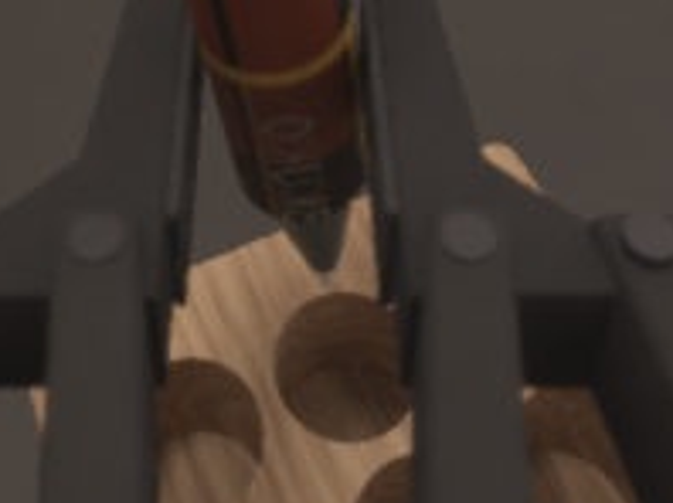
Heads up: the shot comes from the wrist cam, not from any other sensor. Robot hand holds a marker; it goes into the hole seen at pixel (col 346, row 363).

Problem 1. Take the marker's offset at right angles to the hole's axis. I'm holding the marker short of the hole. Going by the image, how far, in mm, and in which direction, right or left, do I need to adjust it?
3.0 mm, right
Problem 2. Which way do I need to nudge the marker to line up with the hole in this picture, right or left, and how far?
Right, 3.0 mm
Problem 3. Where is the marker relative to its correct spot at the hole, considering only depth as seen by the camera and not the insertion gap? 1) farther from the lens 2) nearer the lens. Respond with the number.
1
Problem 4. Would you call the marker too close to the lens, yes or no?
No
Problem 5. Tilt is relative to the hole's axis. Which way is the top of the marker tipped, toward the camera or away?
toward
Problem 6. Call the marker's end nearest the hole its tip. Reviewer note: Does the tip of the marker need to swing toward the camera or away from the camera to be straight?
The tip needs to swing 3° toward the camera.
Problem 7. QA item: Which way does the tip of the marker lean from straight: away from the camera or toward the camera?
The tip leans 3° away from the camera.
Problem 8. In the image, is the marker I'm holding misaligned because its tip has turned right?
Yes
